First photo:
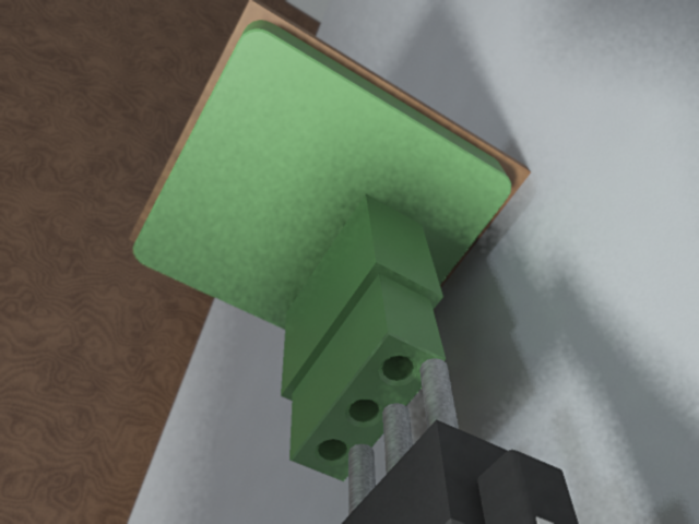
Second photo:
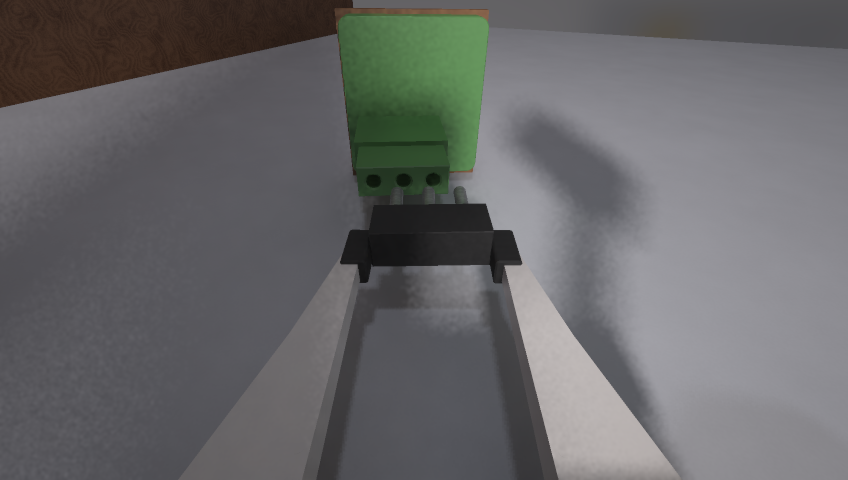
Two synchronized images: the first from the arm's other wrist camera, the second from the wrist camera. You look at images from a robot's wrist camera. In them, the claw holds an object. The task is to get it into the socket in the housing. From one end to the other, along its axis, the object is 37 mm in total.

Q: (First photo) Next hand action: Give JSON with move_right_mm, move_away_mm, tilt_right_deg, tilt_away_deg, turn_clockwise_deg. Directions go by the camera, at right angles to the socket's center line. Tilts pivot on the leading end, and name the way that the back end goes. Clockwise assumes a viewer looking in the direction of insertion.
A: {"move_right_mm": -5.9, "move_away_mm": 7.1, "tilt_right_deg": 3, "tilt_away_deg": -3, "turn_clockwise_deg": 1}
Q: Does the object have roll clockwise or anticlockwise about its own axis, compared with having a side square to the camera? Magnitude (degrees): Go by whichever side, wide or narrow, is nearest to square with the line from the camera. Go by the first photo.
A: Clockwise, 36 degrees
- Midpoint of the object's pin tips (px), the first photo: [395, 412]
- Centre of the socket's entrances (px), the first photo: [364, 413]
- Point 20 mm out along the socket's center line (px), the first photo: [371, 493]
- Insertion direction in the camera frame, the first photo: [-0.05, -0.50, 0.86]
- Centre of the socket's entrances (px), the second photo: [403, 181]
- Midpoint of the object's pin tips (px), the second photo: [428, 191]
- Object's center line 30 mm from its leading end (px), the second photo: [430, 237]
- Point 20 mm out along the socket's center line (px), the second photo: [405, 207]
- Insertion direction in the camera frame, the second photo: [-0.08, -0.59, 0.80]
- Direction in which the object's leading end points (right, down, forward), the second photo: [-0.01, -0.59, 0.81]
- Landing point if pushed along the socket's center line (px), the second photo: [426, 181]
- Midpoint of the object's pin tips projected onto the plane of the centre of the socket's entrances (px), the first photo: [391, 381]
